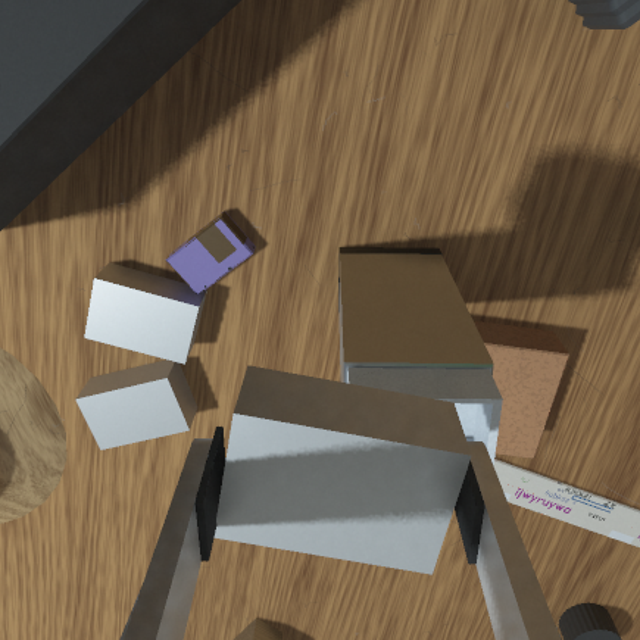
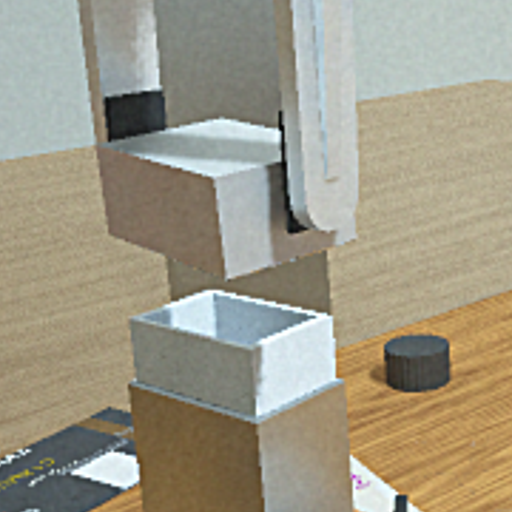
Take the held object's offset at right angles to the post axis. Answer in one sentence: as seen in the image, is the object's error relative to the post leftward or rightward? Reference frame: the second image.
Its error is rightward.
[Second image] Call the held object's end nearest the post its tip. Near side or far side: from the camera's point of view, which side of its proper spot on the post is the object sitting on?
Near side
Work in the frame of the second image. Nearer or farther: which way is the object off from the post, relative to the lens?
Nearer
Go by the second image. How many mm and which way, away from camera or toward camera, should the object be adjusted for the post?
24.7 mm away from the camera.
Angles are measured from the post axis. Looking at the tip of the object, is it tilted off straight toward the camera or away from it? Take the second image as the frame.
Away
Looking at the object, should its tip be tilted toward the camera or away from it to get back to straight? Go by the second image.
toward
